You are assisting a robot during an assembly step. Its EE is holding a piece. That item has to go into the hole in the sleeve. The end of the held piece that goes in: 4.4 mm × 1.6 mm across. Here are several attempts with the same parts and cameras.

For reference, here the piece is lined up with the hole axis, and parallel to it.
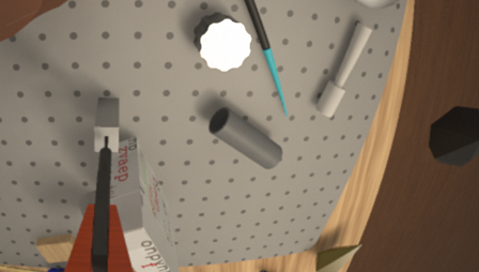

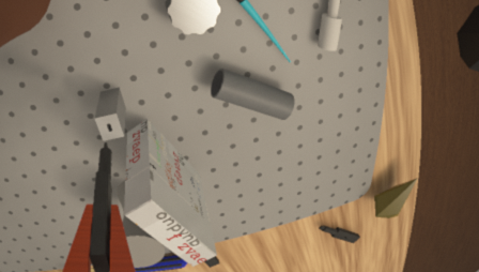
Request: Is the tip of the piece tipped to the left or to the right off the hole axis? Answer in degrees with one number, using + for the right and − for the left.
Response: -2
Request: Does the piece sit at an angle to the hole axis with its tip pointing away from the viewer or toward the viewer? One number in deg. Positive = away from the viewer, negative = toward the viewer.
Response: 1
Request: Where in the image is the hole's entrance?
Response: [109, 127]

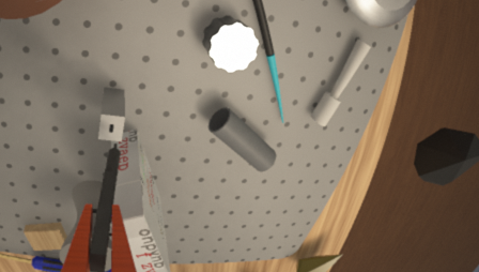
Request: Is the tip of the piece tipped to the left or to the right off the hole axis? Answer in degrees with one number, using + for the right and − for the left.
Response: 5
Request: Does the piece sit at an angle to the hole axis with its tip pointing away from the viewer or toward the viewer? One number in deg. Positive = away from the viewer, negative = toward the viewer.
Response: 0
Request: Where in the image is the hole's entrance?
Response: [111, 128]

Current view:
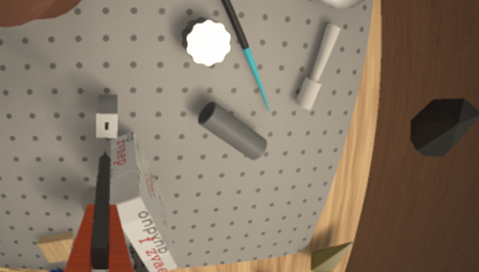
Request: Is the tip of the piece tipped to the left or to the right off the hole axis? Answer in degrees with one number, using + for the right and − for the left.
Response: 0
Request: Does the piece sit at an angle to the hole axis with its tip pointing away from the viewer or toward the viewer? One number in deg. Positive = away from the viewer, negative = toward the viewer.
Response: 0
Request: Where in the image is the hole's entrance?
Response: [106, 126]

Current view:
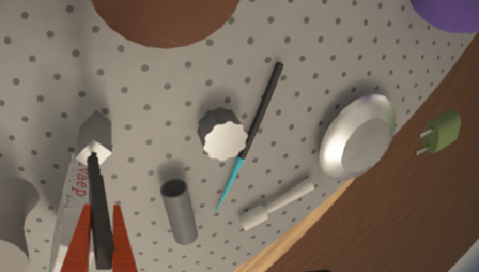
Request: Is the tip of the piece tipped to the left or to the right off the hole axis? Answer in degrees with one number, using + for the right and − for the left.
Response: -5
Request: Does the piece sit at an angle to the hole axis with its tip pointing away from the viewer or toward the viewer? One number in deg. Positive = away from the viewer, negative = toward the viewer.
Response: 6
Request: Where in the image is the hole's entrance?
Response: [93, 155]
